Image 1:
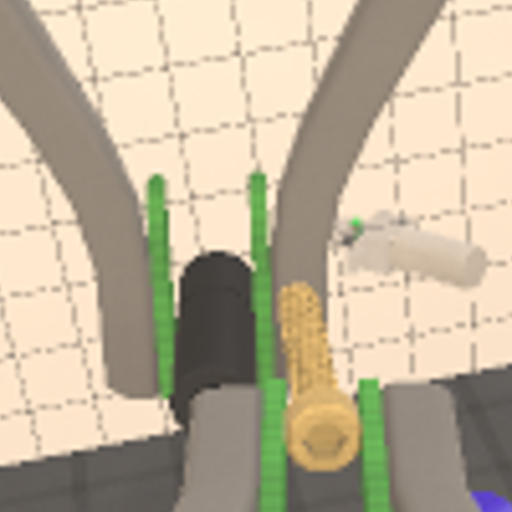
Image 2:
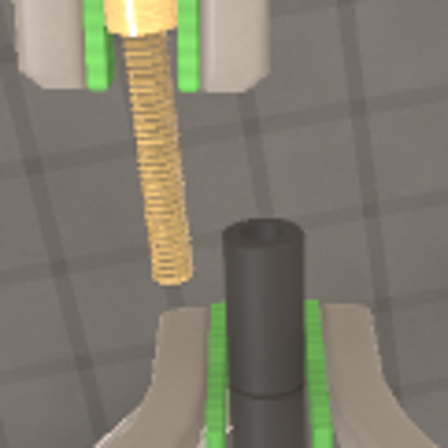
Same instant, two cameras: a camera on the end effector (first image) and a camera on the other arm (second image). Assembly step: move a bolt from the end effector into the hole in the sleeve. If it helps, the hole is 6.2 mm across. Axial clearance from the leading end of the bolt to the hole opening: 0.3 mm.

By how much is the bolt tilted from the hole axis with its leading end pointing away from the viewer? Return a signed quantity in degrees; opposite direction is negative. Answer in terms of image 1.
3

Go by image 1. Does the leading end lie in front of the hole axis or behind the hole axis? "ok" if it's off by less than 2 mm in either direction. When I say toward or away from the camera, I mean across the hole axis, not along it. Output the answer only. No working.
in front

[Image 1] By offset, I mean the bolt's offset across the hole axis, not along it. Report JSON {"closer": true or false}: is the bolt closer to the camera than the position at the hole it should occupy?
{"closer": true}
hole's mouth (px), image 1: (213, 406)
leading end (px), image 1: (298, 301)
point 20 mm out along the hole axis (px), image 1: (211, 498)
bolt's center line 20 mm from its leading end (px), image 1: (312, 376)
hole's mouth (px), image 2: (263, 231)
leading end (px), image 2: (173, 275)
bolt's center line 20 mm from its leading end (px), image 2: (154, 114)
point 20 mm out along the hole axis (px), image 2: (259, 82)
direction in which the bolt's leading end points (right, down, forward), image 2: [0.05, 0.88, 0.48]
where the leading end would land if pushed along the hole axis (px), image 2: (173, 277)
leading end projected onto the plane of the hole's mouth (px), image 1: (297, 300)

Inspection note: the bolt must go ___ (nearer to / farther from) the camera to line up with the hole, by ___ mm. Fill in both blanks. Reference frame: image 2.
Farther from, 14 mm
